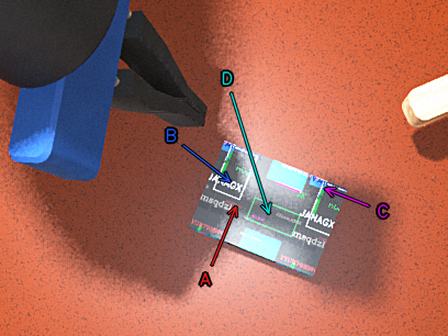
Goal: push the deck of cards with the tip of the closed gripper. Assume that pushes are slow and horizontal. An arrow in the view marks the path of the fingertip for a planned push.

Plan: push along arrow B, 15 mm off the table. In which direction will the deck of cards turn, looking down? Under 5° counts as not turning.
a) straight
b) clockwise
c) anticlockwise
a
